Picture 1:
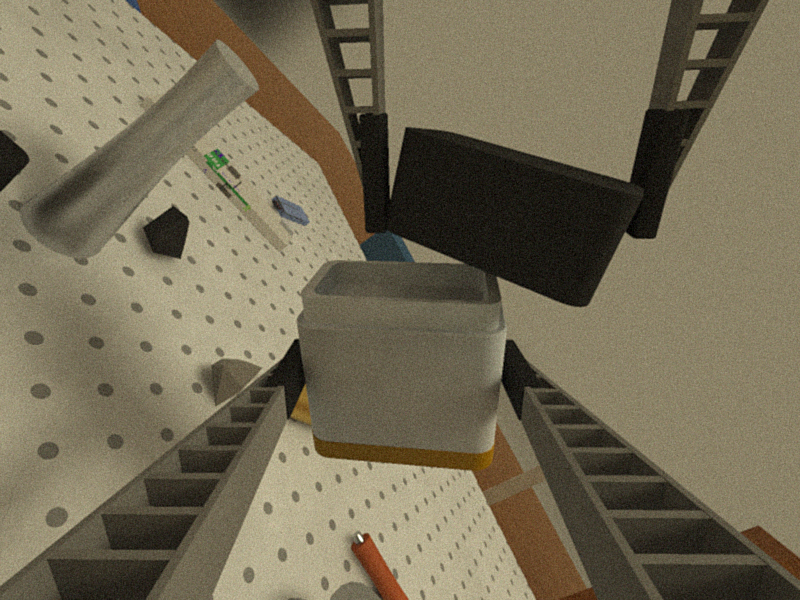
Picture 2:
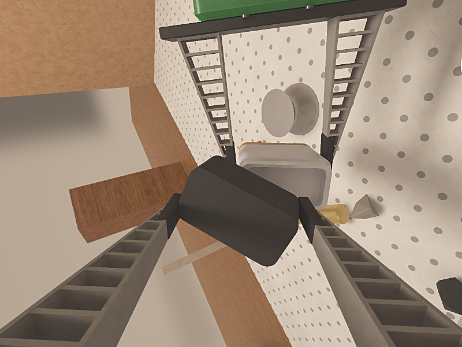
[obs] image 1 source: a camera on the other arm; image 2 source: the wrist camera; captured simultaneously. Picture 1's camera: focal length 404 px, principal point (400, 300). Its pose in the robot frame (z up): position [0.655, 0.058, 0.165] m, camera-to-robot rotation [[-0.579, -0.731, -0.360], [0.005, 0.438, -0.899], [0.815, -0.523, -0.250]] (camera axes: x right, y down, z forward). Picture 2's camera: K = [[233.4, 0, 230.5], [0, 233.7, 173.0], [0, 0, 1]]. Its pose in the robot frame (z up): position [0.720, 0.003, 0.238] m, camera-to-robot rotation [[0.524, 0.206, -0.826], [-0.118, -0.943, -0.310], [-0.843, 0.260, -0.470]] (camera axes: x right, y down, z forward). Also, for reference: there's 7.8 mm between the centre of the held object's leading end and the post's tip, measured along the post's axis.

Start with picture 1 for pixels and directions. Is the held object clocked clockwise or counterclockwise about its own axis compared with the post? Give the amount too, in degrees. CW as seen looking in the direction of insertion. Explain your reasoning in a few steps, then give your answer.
Across its leading end, its midline runs from (404, 219) to (593, 293)
Matched to the post, that would run from (391, 227) to (589, 278)
So it's rolled about 23° clockwise
Answer: clockwise, 23°
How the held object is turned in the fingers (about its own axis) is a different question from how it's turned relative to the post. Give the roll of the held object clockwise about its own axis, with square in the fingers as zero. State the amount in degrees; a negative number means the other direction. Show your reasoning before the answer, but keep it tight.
Across its leading end, its midline runs from (404, 219) to (593, 293)
Square in the fingers, that would run from (391, 227) to (589, 278)
So it's rolled about 23° clockwise
Answer: +23
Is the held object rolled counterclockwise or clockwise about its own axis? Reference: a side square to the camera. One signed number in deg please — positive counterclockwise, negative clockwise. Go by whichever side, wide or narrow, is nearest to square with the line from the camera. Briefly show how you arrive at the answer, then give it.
Across its leading end, its midline runs from (404, 219) to (593, 293)
Square to the camera, that would run from (395, 223) to (592, 284)
So it's rolled about 13° clockwise
Answer: -13
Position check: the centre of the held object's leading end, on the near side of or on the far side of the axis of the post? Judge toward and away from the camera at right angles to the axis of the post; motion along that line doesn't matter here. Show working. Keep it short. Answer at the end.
Picture 1: leading end at (490, 252), post at (403, 279)
Picture 2: leading end at (245, 197), post at (285, 187)
Let g be the gap along the axis, d the offset away from picture 1's camera, and s the offset to the right in picture 1
s ≈ 26.2 mm
In picture 1 it looks 7.7 mm out along the axis: 0.92 g + 0.39 d - 0.04 s = 7.7
In picture 2 it looks -4.3 mm out along the axis: 0.41 g + 0.81 d - 0.42 s = -4.3
Solving: g = 7.6 mm, d = 4.4 mm
Answer: far side
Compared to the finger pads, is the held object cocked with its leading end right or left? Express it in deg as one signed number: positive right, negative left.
-14
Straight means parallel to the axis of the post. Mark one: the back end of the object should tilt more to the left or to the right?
left
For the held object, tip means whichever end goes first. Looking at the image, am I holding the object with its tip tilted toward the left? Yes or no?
Yes
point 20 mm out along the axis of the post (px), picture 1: (402, 215)
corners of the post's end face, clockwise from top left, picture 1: (326, 259), (493, 264), (503, 305), (296, 296)
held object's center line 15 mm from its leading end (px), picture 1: (506, 204)
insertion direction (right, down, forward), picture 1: [0.02, 0.90, 0.44]
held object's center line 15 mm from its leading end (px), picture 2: (239, 207)
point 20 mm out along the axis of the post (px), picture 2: (291, 200)
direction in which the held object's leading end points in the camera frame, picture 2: [0.28, -0.30, 0.91]
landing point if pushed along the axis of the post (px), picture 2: (245, 192)
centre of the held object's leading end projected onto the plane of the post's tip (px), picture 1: (488, 276)
